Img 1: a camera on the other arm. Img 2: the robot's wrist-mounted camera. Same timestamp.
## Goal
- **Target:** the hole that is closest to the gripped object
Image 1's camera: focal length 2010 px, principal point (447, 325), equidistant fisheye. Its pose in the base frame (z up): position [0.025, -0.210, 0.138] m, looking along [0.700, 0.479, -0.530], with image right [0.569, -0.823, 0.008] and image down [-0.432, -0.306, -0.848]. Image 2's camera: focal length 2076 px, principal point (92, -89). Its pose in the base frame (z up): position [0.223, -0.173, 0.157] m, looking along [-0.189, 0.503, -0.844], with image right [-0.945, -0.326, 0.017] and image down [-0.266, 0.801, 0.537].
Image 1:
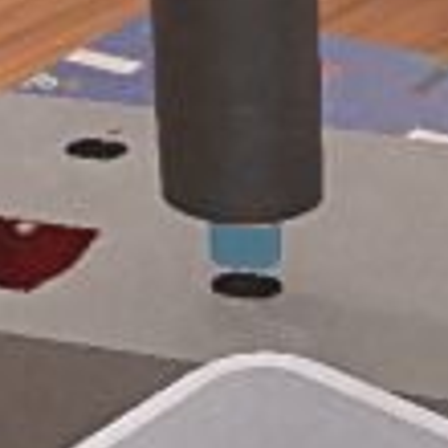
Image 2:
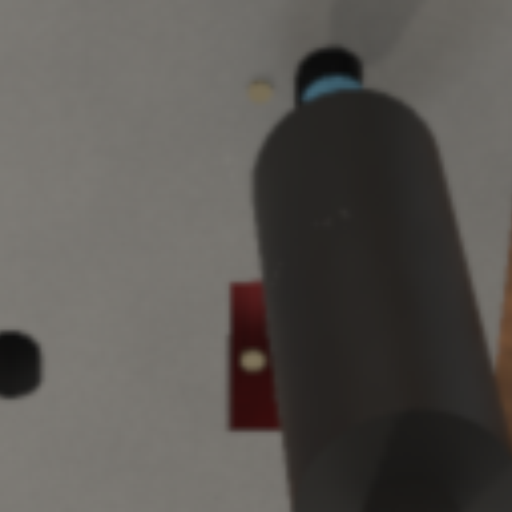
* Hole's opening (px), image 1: (246, 285)
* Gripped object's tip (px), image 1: (245, 257)
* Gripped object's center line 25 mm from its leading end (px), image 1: (235, 49)
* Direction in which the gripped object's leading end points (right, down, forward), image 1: [-0.01, 0.85, 0.53]
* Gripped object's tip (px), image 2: (334, 116)
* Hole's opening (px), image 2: (328, 88)
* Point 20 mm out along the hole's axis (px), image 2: (360, 256)
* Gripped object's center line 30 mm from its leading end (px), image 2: (385, 395)
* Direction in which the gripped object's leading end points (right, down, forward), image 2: [-0.02, -0.54, 0.84]
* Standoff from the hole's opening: 3.6 mm
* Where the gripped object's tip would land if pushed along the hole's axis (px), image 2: (328, 88)
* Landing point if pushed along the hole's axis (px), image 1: (246, 285)
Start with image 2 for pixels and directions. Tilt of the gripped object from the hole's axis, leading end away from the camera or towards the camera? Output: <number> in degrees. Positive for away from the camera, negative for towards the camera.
0
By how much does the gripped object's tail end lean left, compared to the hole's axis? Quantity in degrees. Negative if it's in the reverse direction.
0
